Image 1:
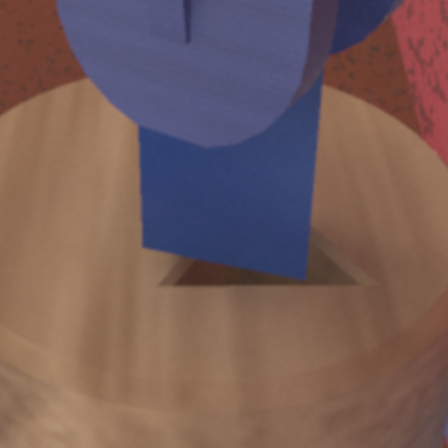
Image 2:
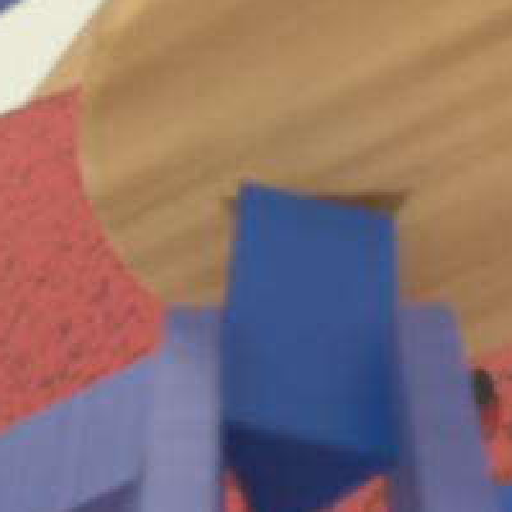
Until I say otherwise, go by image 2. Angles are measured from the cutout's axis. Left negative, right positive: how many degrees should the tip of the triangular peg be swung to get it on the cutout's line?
-2°
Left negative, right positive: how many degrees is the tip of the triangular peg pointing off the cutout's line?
2°
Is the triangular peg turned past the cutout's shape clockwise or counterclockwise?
clockwise
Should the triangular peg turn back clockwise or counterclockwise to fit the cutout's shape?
counterclockwise
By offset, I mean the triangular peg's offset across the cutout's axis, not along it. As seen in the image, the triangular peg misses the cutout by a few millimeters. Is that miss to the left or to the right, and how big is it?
To the left, 1.6 mm
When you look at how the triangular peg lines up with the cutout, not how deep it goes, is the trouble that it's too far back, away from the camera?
No
